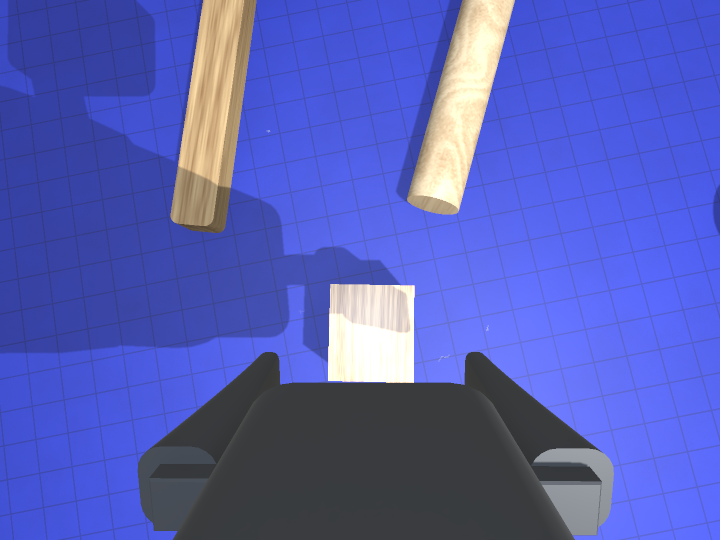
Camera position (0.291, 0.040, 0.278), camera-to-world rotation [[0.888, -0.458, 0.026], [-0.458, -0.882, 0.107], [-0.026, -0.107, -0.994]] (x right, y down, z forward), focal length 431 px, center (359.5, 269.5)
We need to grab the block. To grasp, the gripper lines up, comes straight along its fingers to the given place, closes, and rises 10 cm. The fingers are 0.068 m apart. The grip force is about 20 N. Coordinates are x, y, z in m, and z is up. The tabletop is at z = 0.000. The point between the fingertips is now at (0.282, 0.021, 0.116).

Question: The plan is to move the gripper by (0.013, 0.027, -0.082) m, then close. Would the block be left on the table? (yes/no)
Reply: no

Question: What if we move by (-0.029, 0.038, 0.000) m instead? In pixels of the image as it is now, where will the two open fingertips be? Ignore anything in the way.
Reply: (166, 319) and (346, 319)

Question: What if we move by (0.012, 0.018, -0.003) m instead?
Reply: (288, 316) and (467, 315)
